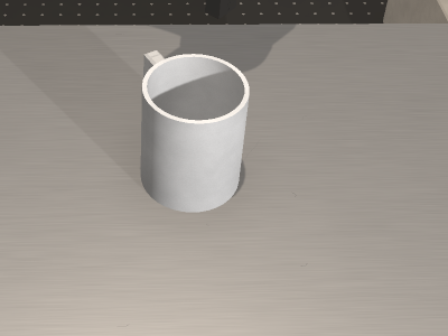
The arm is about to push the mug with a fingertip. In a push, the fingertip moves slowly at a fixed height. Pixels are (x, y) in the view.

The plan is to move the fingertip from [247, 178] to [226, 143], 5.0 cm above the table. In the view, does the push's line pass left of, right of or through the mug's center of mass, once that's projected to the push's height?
Right of it

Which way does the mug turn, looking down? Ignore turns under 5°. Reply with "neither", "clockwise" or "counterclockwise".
counterclockwise
